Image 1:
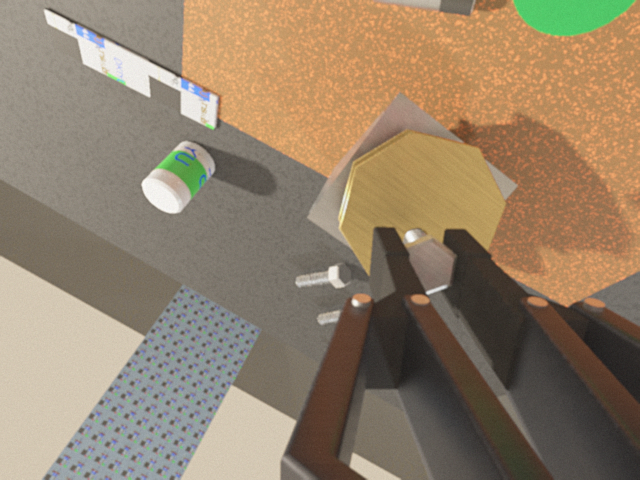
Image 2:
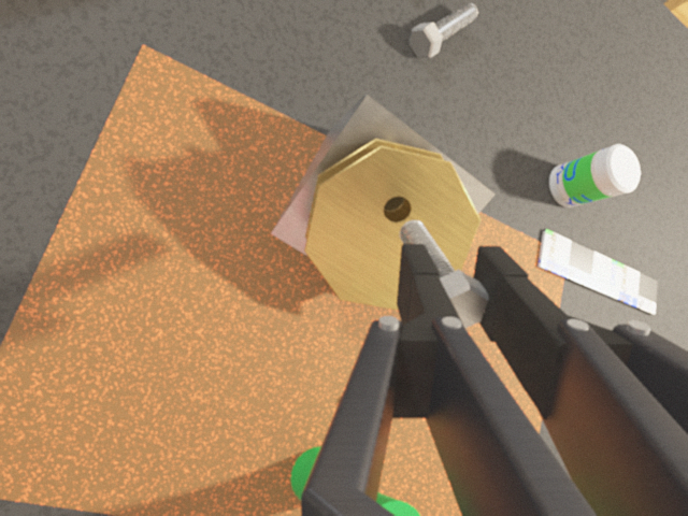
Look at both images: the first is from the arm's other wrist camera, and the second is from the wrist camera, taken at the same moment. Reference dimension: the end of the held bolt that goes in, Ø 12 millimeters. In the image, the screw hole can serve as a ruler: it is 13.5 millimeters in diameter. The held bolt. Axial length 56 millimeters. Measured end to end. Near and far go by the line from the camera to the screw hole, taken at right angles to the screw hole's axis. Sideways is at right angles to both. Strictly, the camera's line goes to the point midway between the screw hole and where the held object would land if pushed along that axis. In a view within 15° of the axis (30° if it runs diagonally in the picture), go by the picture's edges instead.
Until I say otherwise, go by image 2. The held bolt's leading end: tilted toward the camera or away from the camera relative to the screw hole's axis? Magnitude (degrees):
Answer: 11° toward

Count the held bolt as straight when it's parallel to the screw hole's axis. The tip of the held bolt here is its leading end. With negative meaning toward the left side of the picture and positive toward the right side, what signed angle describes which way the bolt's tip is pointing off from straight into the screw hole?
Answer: -2°

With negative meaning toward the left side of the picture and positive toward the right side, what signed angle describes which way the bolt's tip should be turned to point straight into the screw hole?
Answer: +2°

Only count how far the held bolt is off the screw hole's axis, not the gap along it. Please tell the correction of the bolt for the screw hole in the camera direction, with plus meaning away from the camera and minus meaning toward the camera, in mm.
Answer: -6.2 mm

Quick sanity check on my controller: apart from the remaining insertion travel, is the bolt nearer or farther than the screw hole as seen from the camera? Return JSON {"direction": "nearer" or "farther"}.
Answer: {"direction": "farther"}

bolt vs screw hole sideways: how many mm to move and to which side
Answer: 0.9 mm, left

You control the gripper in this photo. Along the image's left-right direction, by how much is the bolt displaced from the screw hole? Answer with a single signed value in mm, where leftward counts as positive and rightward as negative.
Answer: -0.9 mm

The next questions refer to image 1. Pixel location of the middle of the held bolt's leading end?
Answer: [415, 240]

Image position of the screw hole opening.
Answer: [416, 240]

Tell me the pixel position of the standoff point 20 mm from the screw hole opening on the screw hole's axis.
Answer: [424, 253]

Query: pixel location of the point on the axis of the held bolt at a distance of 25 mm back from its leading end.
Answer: [420, 250]

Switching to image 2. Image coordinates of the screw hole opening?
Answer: [397, 210]

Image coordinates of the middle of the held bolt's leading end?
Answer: [411, 231]

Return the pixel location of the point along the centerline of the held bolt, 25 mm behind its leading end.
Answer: [431, 262]

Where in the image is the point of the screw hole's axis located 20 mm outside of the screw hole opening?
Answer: [405, 225]

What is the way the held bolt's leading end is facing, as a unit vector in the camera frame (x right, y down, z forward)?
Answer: [-0.19, -0.54, 0.82]

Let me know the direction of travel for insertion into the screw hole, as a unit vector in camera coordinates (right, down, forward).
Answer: [-0.07, -0.42, 0.91]

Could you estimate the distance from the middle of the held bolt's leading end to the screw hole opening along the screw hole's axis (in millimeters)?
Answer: 15.5

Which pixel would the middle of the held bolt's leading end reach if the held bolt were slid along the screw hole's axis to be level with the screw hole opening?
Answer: [404, 219]

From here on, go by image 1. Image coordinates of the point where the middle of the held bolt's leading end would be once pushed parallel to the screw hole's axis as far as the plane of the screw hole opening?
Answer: [409, 231]

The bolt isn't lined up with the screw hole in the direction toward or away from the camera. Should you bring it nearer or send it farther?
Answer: Farther
